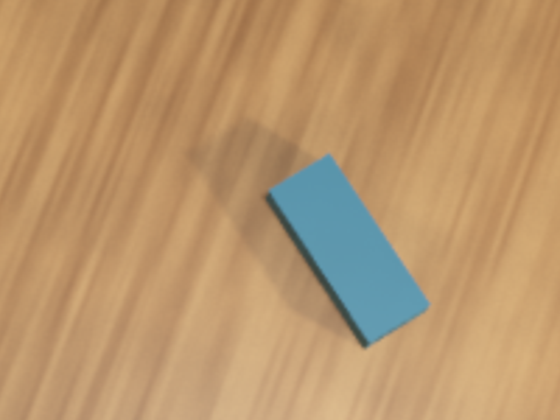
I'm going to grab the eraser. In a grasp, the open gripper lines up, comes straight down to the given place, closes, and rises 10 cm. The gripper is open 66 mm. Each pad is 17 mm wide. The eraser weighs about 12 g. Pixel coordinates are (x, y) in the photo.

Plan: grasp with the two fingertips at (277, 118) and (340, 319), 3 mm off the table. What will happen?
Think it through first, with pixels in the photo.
Way in: a finger hits the eraser at (371, 308).
Answer: A finger hits the eraser on the way in.
